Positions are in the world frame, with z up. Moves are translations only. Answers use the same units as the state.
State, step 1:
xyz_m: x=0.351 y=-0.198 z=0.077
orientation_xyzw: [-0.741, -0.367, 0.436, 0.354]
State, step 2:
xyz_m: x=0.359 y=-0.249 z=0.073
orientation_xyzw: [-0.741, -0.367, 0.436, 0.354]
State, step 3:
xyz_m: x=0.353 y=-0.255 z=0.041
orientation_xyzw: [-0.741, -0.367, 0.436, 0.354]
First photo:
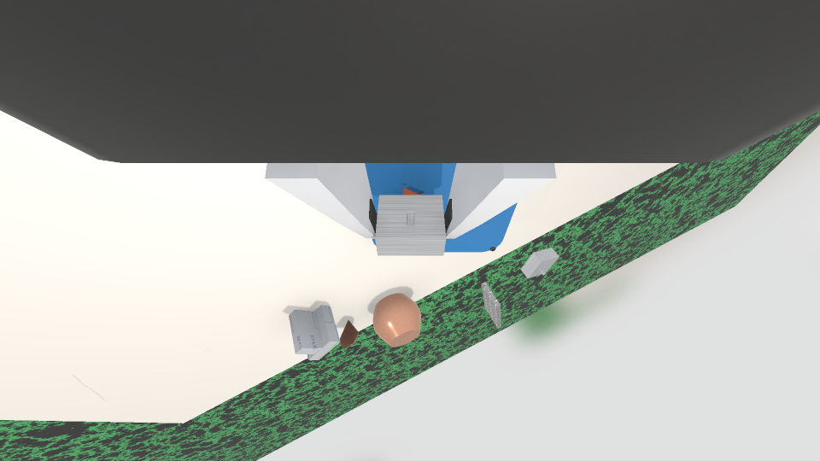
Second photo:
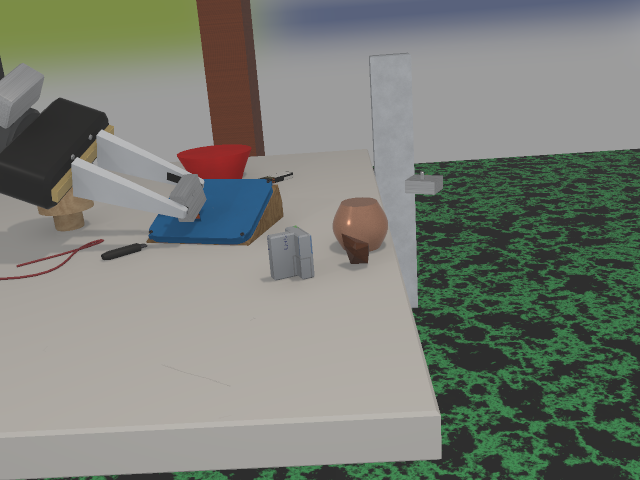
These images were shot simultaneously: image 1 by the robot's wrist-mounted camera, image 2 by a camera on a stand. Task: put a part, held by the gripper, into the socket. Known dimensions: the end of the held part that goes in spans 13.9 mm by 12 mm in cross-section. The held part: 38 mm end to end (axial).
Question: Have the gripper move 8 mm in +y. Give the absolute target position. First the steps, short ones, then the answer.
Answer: Now at x=0.353 y=-0.255 z=0.041
Move by x=0.000 y=0.008 z=0.000
x: 0.353 + 0.000 = 0.353
y: -0.255 + 0.008 = -0.247
z: 0.041 + 0.000 = 0.041
Answer: x=0.353 y=-0.247 z=0.041
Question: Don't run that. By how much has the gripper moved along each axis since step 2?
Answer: x=-0.006 y=-0.006 z=-0.032
